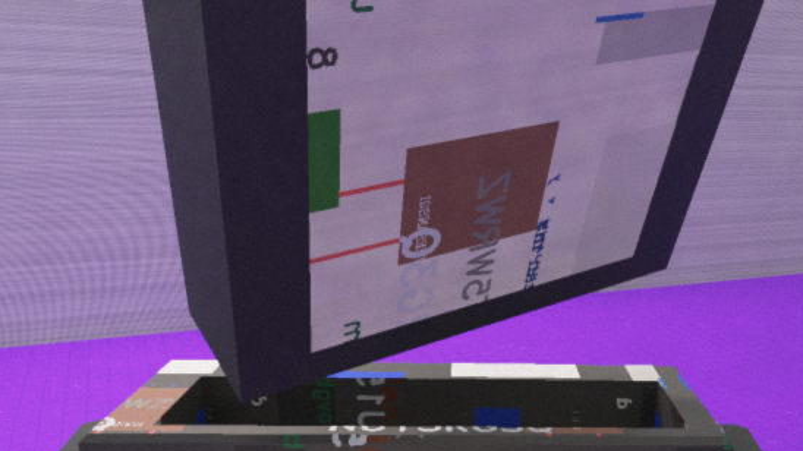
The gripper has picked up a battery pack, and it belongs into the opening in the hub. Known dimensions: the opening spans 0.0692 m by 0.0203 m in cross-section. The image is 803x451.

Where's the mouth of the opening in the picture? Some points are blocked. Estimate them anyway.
[431, 400]
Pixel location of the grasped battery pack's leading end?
[452, 289]
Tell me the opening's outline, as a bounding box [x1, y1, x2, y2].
[152, 375, 689, 428]
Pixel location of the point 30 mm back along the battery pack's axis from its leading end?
[481, 85]
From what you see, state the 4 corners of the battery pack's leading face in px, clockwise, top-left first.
[189, 313], [600, 208], [666, 269], [241, 404]
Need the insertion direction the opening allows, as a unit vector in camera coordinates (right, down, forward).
[-0.03, 0.94, 0.33]
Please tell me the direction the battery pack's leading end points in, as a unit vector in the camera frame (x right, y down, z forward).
[-0.18, 0.68, 0.71]
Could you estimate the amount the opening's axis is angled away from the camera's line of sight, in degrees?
70°
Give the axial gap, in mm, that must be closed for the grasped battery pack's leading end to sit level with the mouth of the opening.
15 mm
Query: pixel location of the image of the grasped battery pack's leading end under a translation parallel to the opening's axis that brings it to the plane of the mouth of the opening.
[452, 394]
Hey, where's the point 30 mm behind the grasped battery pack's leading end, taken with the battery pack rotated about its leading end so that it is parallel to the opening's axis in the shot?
[452, 56]
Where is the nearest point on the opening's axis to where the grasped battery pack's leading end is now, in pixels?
[430, 292]
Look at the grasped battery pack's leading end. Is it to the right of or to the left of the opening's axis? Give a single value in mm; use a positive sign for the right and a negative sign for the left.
3
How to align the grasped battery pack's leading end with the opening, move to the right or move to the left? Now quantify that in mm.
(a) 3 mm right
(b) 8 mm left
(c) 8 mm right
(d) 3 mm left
d
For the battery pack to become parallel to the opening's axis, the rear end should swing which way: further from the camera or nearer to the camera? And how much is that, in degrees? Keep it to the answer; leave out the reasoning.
Further, 28°
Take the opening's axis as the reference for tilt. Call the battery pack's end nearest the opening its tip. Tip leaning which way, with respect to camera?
Away from the camera.
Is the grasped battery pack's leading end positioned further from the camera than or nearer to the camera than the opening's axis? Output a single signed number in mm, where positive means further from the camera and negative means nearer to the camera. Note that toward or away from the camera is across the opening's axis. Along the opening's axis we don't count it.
2
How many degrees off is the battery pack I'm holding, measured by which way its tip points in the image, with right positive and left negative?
-6°
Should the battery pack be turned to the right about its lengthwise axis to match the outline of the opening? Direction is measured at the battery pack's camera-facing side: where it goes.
No
